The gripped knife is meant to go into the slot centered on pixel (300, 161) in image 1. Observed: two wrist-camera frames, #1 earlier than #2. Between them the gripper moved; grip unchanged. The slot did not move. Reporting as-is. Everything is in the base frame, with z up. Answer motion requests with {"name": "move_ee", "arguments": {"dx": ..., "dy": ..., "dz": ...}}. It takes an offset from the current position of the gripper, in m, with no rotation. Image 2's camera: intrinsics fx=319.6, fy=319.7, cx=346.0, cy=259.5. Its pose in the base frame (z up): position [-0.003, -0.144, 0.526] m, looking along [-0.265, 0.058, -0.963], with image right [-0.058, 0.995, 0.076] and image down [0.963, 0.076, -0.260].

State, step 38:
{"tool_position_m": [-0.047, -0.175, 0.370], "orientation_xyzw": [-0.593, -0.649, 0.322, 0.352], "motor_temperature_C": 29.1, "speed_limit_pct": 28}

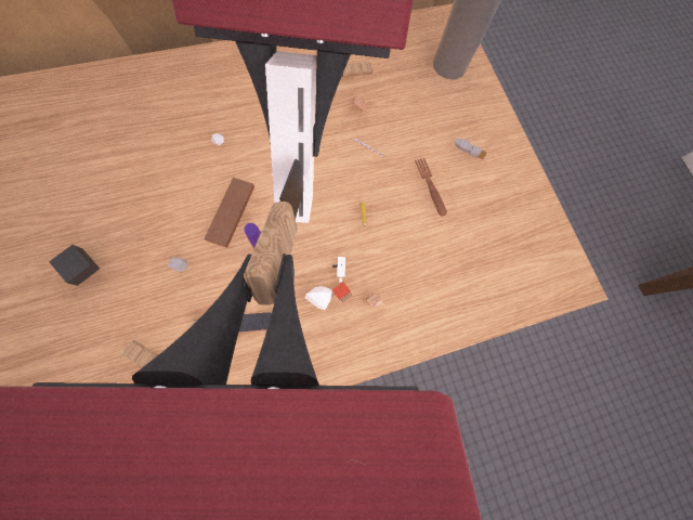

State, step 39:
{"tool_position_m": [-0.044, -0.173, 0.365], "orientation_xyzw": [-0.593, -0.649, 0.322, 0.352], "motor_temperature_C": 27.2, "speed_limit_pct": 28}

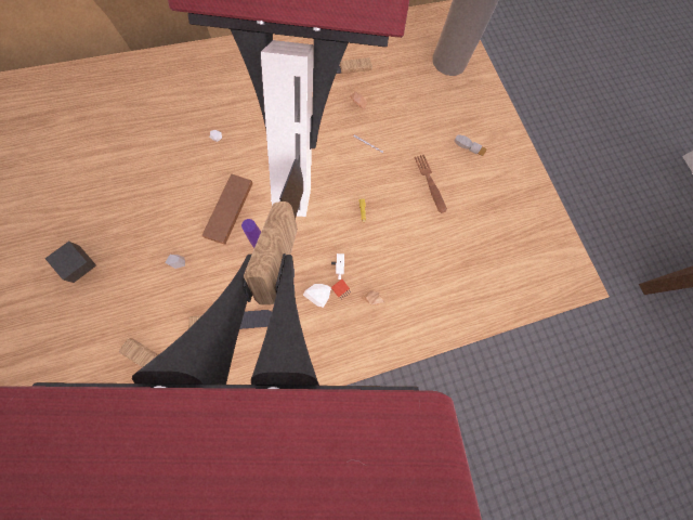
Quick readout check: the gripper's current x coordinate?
-0.044 m
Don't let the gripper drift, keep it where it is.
{"name": "move_ee", "arguments": {"dx": 0.000, "dy": 0.000, "dz": 0.000}}
